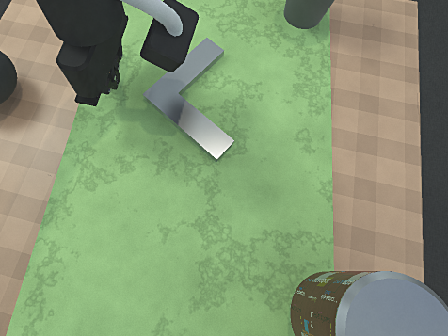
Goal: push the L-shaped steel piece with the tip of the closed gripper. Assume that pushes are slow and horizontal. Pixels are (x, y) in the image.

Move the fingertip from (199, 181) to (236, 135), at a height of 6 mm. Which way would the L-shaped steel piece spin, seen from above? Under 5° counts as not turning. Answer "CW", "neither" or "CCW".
CCW
